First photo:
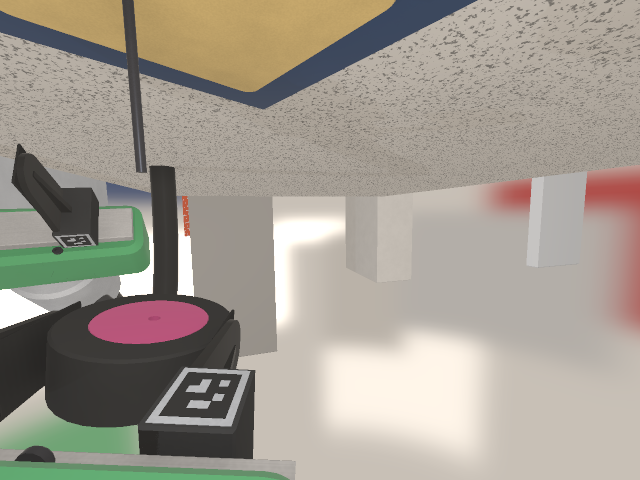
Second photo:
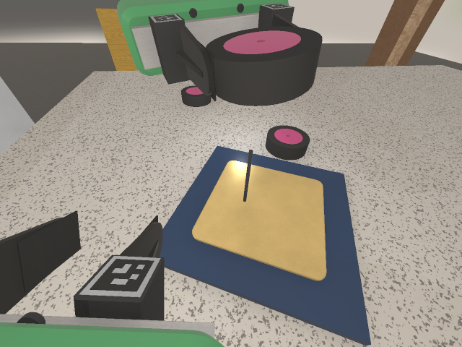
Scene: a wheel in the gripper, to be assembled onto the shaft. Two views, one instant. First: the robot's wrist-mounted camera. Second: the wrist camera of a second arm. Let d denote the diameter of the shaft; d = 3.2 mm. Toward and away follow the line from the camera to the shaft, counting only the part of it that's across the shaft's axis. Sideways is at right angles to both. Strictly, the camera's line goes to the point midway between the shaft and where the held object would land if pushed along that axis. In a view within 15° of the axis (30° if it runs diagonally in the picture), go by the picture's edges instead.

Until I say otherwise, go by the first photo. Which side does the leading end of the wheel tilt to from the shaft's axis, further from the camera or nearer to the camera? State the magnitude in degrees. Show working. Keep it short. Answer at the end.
If it were straight, the wheel would be seen about 108° from end-on
It's seen about 113° from end-on
Its back end leans 113 - 108 = 5° further from the camera, so its leading end points nearer to the camera
So: nearer, 5°

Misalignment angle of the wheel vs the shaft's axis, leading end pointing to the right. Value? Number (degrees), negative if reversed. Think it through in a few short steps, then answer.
Leading end at [154, 318]
10 mm back along its center line: [152, 343]
If it were straight, that would be at [156, 344]
The difference has a component of 4.1 px to the left
At about 3.18 px/mm, that's 4.1 / 3.18 = 1.3 mm
Its back end leans asin(1.3 / 10) = 7° that way, so its leading end points to the right
So: 7

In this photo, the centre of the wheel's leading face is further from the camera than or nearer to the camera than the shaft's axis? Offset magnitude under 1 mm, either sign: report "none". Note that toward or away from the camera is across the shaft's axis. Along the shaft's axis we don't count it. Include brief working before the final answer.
The first photo: leading end at [154, 318], shaft at [141, 172]
The second photo: leading end at [260, 81], shaft at [251, 150]
Let g be the gap along the axis, d the offset away from the first photo's camera, and s the offset to the right in the first photo
s ≈ 0.3 mm
In the first photo it looks 52.5 mm out along the axis: 0.99 g + 0.13 d = 52.5
In the second photo it looks 39.9 mm out along the axis: 0.8 g - 0.6 d + 0.03 s = 39.9
Solving: g = 52.6 mm, d = 3.6 mm
So: further

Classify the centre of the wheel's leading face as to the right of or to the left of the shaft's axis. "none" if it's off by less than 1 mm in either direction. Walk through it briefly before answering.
Leading end at [154, 318], shaft at [141, 172]
Gap along the axis ≈ 52.5 mm
Pushed straight on, it lands at [142, 173]
Its miss has a component of 1.0 px to the right
Scale that way ≈ 3.44 px/mm
Offset = 1.0 / 3.44 = 0.3 mm
So: none

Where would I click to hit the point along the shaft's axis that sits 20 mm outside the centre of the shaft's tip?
[146, 231]

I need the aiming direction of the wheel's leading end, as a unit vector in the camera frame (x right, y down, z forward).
[0.14, -0.98, -0.11]

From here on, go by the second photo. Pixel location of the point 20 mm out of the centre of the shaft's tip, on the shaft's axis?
[254, 127]

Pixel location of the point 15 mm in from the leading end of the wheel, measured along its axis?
[260, 51]

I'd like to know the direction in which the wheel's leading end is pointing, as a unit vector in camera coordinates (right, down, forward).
[0.11, 0.68, 0.72]

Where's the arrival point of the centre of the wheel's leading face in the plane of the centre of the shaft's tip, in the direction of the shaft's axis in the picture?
[251, 153]
